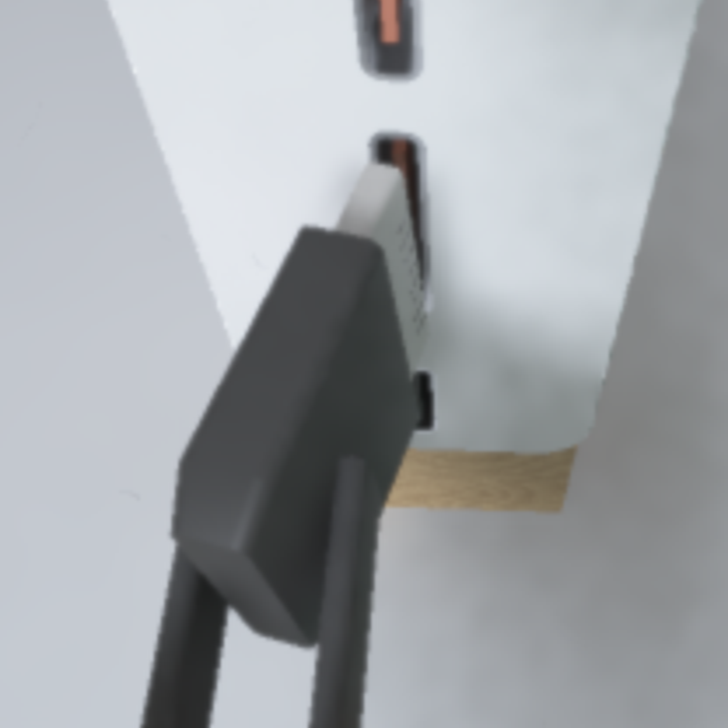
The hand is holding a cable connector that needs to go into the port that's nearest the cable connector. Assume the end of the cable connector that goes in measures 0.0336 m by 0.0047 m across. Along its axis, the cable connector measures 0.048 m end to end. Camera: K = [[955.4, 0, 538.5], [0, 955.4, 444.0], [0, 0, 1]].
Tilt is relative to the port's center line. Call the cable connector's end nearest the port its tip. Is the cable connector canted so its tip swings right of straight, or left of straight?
Right
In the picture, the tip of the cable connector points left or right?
right
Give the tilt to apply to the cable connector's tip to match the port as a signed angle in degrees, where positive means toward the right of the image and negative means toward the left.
-15°
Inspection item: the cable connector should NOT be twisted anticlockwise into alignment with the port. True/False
True
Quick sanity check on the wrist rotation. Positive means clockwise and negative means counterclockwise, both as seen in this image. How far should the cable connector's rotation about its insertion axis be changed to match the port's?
4°
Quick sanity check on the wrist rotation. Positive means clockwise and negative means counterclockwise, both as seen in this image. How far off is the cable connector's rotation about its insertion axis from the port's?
-4°
